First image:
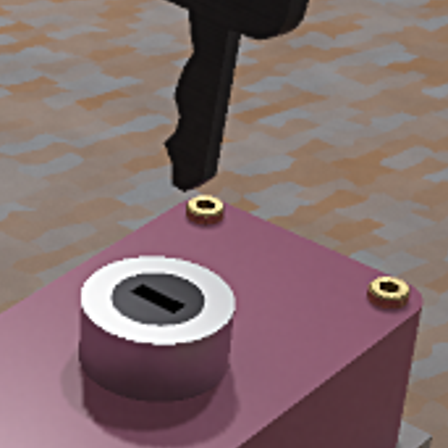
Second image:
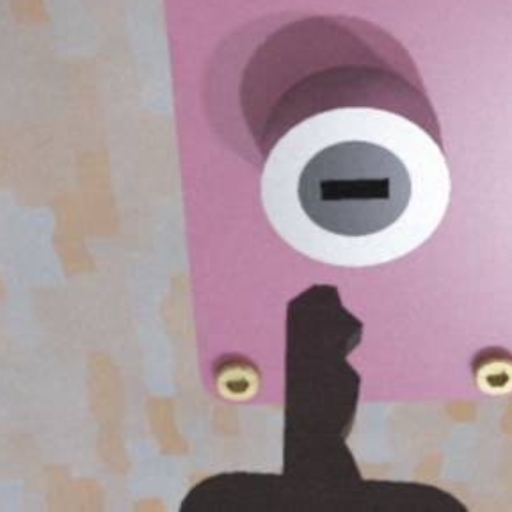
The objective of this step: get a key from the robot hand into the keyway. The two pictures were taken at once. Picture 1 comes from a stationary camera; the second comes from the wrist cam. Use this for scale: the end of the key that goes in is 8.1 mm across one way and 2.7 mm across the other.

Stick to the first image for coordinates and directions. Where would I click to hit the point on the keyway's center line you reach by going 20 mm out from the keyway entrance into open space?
(166, 183)
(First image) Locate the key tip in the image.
(185, 186)
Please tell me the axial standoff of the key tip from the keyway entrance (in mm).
21.6 mm
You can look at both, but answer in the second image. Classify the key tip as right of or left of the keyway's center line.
left
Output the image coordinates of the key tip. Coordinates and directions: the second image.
(324, 293)
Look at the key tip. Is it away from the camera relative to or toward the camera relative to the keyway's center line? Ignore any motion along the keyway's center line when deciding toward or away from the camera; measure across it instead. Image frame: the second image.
toward
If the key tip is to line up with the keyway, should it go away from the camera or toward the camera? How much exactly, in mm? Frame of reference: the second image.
away, 1.0 mm
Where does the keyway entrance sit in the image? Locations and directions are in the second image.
(354, 189)
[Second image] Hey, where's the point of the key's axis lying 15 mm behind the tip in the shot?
(325, 401)
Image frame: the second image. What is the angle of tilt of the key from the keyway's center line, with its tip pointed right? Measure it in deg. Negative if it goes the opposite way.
1
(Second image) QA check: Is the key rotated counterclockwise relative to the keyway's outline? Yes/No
No
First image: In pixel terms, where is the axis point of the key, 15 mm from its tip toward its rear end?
(201, 88)
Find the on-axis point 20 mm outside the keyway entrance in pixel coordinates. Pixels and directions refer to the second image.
(361, 290)
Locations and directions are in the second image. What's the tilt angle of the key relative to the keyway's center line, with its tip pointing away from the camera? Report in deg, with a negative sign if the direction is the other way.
-7
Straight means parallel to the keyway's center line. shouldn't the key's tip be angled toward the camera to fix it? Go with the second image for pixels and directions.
no
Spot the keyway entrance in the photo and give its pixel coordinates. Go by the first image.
(157, 298)
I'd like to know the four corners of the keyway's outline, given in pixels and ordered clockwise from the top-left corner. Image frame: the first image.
(129, 292), (142, 283), (186, 305), (173, 314)
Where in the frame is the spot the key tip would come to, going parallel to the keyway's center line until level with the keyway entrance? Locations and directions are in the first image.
(174, 312)
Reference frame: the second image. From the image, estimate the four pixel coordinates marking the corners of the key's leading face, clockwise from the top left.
(313, 283), (336, 285), (334, 303), (312, 302)
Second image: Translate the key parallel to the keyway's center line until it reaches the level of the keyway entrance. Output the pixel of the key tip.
(321, 183)
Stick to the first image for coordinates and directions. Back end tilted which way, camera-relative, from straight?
Away from the camera.
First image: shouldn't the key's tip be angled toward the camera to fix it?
no
